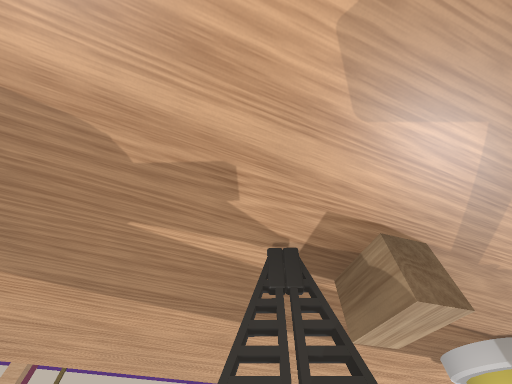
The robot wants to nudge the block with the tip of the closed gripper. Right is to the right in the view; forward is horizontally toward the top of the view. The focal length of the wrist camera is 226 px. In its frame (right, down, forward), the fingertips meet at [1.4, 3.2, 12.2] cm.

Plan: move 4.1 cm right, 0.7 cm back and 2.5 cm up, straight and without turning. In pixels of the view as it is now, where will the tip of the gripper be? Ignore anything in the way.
[371, 305]

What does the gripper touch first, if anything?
The block

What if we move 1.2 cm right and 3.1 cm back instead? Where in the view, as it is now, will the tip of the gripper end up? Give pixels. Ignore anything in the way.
[297, 282]

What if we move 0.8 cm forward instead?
[283, 241]

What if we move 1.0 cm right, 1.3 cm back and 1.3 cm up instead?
[301, 286]
